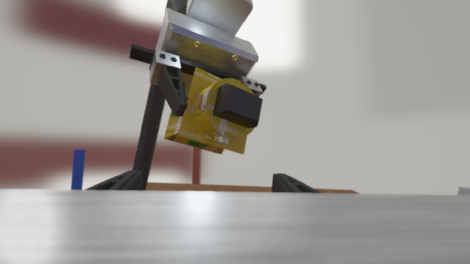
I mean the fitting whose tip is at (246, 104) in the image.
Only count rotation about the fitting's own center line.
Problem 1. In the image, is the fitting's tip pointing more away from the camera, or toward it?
Toward

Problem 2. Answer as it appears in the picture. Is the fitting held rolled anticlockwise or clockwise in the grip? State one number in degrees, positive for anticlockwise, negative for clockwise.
-8
